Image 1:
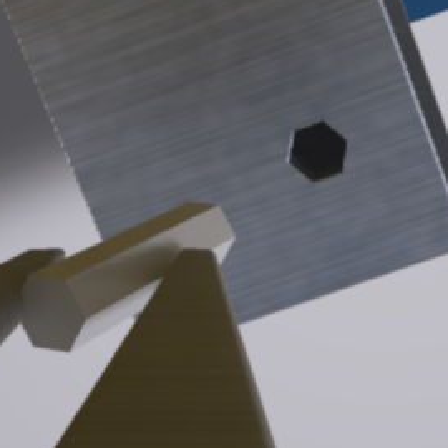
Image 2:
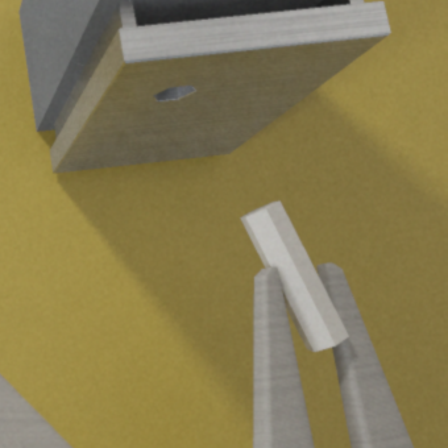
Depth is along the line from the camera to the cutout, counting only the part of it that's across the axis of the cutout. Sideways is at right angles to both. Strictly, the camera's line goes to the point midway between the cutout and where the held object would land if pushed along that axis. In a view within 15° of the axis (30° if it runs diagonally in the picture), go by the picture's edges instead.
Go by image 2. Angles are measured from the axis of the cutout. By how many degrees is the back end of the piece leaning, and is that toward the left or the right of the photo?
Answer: 15°, toward the right.

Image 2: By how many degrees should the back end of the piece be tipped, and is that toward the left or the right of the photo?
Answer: 15°, toward the left.

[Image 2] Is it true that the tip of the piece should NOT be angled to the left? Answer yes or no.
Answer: yes

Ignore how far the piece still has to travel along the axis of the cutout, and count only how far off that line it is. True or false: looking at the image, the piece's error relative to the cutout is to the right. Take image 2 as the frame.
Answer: True

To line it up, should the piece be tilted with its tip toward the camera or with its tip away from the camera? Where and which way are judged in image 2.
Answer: Tilt it 14° with its tip away from the camera.
